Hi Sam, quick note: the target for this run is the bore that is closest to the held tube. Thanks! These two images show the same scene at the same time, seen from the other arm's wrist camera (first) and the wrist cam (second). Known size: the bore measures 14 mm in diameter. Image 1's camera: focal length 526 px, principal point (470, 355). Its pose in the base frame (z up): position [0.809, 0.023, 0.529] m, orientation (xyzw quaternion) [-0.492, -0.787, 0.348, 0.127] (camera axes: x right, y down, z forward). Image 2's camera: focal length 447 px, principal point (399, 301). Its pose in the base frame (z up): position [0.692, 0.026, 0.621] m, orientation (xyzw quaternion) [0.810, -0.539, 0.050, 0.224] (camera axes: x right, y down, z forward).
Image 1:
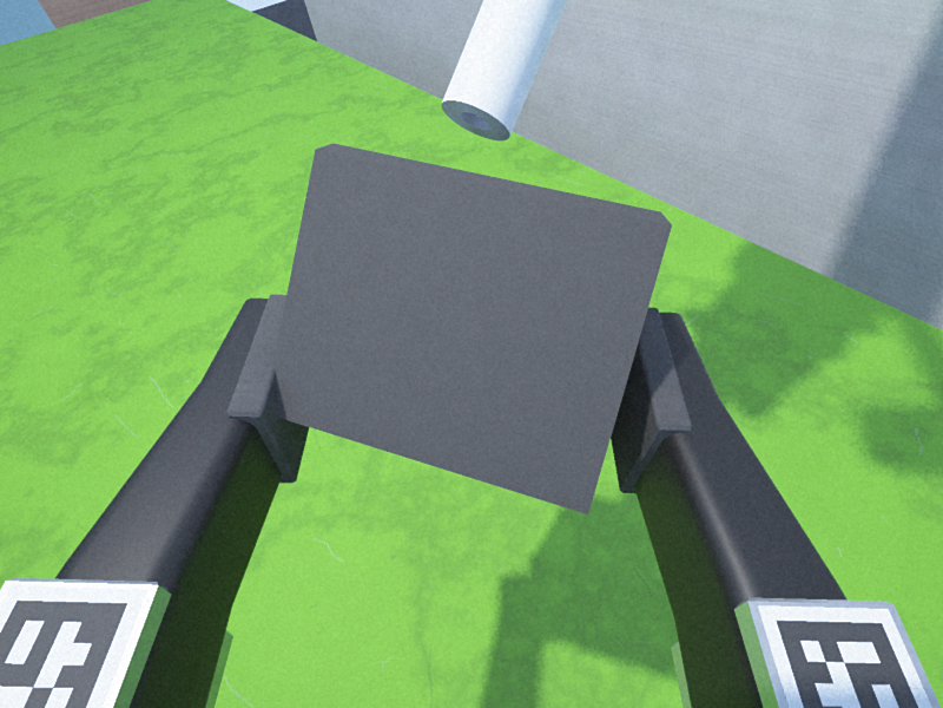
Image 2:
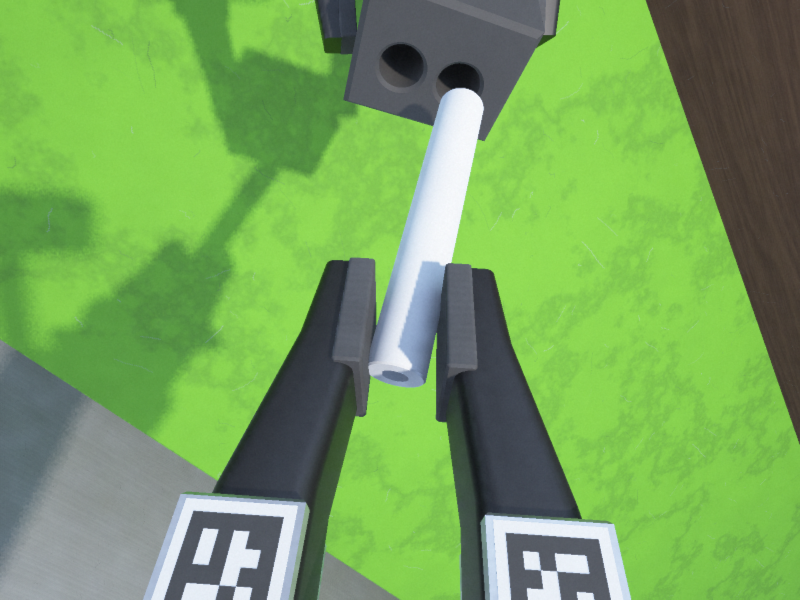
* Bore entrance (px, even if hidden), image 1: (462, 194)
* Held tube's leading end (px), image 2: (461, 108)
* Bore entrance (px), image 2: (457, 86)
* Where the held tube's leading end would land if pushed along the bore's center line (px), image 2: (460, 83)
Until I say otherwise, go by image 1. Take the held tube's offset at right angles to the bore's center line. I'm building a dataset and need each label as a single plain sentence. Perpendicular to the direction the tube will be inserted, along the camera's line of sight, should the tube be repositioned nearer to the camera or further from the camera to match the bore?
It should be repositioned further from the camera.
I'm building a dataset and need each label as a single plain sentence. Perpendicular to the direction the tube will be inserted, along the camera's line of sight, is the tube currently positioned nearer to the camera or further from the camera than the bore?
It is positioned nearer to the camera.
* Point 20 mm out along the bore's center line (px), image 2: (458, 127)
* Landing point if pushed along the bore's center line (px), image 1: (459, 192)
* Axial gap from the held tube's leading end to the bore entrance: 12 mm
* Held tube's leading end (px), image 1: (475, 121)
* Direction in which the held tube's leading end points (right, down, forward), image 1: [-0.39, 0.92, 0.07]
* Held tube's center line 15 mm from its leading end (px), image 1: (509, 40)
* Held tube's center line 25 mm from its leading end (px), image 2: (446, 167)
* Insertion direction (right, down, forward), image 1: [-0.24, 0.96, 0.13]
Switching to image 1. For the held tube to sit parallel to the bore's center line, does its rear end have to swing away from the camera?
No
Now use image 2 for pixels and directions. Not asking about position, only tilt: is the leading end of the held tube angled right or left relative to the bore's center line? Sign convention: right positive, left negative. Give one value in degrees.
+9.8
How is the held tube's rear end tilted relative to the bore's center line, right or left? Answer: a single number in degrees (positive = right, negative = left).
-9.8
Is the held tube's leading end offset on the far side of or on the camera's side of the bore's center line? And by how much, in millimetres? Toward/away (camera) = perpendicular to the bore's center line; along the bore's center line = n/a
1 mm to the camera's side
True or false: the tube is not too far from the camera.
True
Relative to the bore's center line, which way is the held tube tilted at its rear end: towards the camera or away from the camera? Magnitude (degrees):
1.4 degrees away
